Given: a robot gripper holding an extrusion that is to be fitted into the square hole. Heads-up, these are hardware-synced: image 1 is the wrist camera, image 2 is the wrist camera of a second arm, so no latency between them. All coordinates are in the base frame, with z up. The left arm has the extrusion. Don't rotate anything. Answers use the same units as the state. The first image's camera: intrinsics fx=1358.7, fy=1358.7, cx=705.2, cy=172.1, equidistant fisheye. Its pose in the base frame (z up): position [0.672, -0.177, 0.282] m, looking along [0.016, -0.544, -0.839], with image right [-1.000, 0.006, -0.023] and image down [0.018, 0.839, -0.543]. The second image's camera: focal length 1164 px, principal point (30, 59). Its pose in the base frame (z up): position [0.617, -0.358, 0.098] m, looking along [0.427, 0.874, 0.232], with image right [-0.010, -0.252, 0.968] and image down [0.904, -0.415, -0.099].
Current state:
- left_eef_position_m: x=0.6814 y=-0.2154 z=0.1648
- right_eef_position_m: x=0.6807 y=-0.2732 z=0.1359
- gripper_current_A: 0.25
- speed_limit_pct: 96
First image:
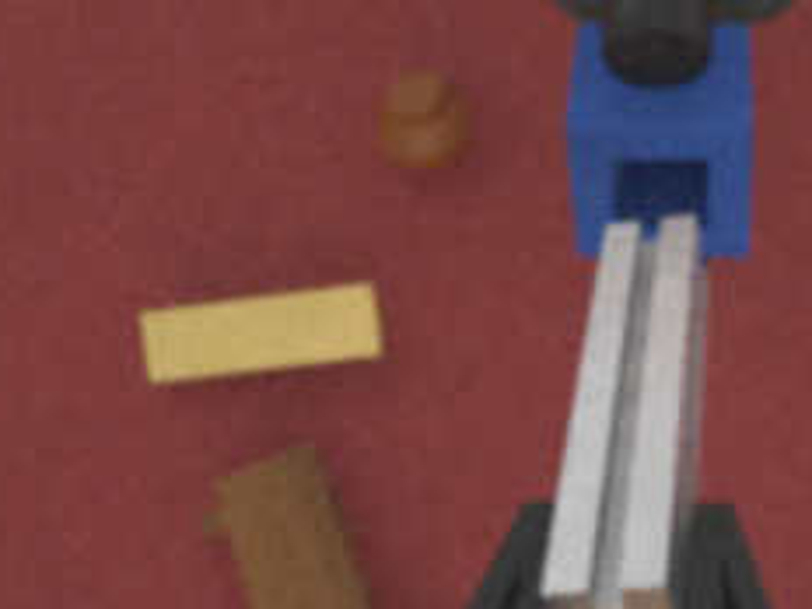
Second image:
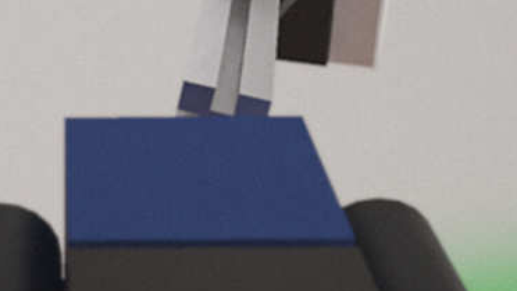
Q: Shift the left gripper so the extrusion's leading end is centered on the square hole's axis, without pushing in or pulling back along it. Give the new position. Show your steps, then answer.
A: Now at x=0.6814 y=-0.2154 z=0.1648
Move by x=0.0004 y=0.0016 z=-0.0060
x: 0.6814 + 0.0004 = 0.6818
y: -0.2154 + 0.0016 = -0.2138
z: 0.1648 - 0.0060 = 0.1588
=> x=0.6818 y=-0.2138 z=0.1588
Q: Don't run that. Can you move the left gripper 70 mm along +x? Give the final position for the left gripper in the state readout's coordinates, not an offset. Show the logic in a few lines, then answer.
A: Now at x=0.6814 y=-0.2154 z=0.1648
Move by x=0.0700 y=0.0000 z=0.0000
x: 0.6814 + 0.0700 = 0.7514
y: -0.2154 + 0.0000 = -0.2154
z: 0.1648 + 0.0000 = 0.1648
=> x=0.7514 y=-0.2154 z=0.1648
